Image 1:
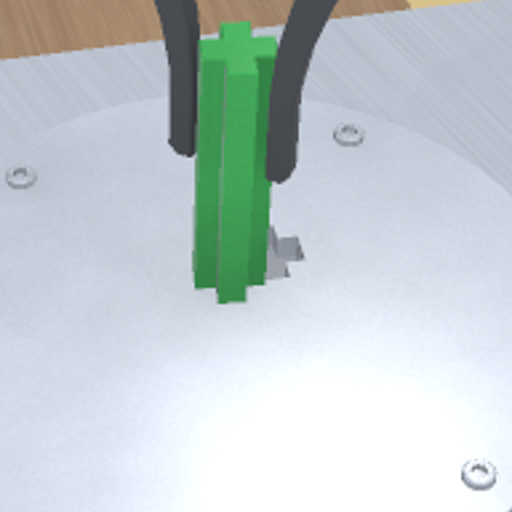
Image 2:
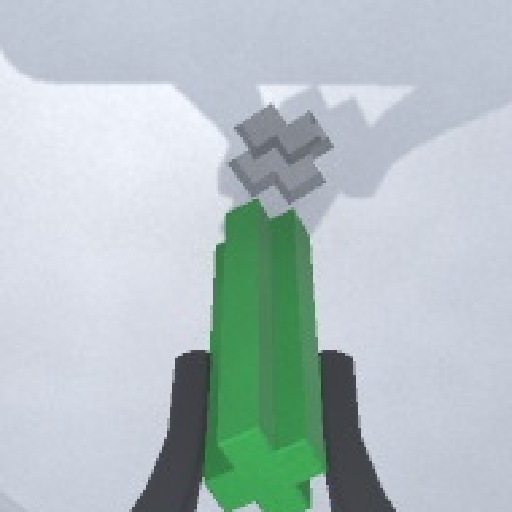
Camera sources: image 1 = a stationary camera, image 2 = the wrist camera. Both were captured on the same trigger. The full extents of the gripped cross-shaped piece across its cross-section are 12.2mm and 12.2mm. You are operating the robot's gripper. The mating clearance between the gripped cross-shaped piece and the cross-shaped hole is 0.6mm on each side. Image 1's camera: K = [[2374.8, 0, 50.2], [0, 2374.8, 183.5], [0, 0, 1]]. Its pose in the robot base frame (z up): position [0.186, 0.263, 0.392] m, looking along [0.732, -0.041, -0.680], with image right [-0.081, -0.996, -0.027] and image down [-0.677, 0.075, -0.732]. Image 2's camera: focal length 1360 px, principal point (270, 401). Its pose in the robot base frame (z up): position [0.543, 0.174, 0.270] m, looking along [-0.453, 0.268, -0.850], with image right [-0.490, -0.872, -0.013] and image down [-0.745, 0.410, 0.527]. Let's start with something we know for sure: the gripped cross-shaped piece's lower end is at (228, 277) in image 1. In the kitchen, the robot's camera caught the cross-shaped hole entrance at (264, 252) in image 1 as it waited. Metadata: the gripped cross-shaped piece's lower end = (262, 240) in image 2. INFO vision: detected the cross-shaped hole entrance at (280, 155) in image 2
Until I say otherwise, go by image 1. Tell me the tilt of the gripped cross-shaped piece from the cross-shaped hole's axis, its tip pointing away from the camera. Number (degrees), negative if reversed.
+3
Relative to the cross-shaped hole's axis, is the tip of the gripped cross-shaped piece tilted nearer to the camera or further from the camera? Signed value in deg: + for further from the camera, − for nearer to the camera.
+3
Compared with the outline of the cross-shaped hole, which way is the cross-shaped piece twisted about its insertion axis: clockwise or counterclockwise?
It's twisted clockwise.
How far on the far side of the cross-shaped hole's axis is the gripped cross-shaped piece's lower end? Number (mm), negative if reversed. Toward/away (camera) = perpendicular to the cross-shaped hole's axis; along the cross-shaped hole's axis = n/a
-10
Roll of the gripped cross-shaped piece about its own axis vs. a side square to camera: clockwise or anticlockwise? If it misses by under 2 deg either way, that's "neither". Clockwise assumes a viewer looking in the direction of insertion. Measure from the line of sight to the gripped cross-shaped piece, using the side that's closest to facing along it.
Anticlockwise
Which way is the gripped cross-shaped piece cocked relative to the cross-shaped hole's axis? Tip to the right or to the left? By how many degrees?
0 deg
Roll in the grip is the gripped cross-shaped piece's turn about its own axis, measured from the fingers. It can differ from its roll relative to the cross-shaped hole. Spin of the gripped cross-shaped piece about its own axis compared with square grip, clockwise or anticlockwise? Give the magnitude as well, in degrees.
Anticlockwise, 28 deg
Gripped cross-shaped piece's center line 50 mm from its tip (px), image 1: (238, 66)
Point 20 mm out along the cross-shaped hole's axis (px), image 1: (268, 169)
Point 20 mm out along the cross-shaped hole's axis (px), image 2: (279, 215)
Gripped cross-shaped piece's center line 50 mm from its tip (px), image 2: (264, 454)
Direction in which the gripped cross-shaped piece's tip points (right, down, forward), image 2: [-0.01, -0.56, 0.83]
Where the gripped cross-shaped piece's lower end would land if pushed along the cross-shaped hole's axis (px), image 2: (262, 230)
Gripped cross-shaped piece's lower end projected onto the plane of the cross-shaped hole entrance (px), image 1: (228, 290)
